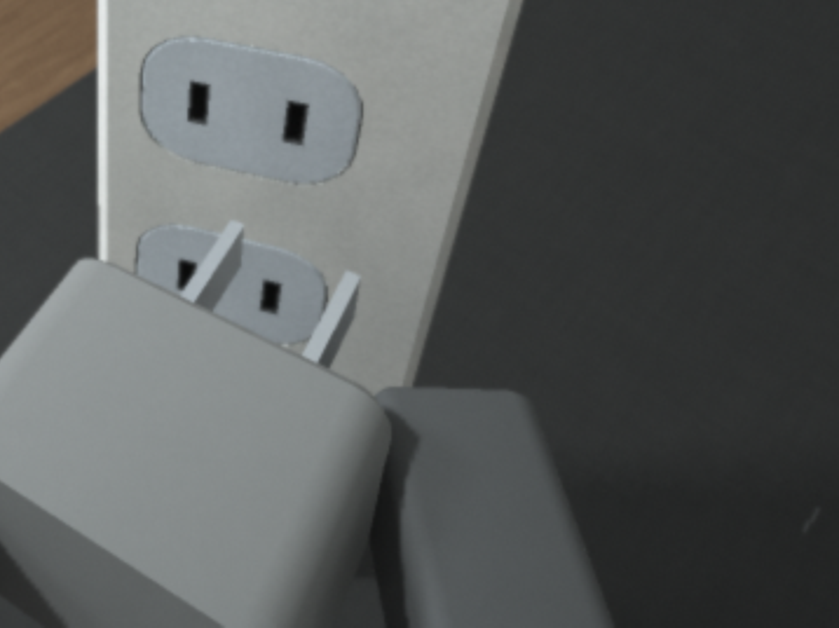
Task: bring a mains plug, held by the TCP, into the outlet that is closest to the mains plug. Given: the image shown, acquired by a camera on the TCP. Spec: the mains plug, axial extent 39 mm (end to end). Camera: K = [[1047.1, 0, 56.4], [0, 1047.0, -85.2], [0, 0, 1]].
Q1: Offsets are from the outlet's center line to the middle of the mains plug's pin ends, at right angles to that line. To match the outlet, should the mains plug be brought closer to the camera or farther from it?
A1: Farther
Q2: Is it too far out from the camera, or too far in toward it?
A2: Too far in toward the camera, 7 mm.
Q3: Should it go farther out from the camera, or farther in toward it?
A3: Farther out from the camera, 7 mm.
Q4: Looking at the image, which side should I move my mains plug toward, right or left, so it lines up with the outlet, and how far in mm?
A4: Left, 9 mm
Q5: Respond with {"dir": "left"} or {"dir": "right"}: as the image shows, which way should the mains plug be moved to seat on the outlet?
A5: {"dir": "left"}
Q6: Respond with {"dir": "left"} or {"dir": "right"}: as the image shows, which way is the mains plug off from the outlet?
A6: {"dir": "right"}
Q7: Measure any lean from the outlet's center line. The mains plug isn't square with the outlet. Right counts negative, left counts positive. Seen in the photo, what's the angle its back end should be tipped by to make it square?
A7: -16°
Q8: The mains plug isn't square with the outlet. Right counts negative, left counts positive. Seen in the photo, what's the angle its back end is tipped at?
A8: 16°
